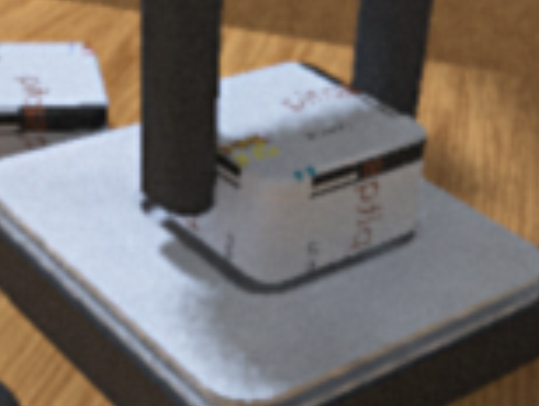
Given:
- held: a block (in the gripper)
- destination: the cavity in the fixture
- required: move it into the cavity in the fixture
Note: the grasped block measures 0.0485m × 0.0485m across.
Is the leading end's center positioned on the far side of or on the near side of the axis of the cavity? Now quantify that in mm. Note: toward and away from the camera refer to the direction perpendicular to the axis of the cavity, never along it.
1.5 mm to the near side
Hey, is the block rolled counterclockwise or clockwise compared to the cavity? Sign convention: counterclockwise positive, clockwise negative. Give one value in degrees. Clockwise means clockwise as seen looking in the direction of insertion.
0.0
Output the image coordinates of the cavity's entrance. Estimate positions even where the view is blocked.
(277, 214)
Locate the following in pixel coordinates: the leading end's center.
(281, 212)
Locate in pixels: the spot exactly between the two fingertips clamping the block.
(285, 161)
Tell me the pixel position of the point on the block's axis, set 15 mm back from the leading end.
(286, 157)
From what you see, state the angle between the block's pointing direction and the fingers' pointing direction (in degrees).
0.9
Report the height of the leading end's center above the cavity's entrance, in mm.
1.3
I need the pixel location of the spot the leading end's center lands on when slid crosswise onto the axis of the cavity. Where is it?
(277, 209)
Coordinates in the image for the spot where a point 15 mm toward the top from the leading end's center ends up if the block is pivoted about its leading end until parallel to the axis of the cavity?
(286, 157)
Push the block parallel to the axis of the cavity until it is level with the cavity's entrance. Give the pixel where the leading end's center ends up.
(281, 217)
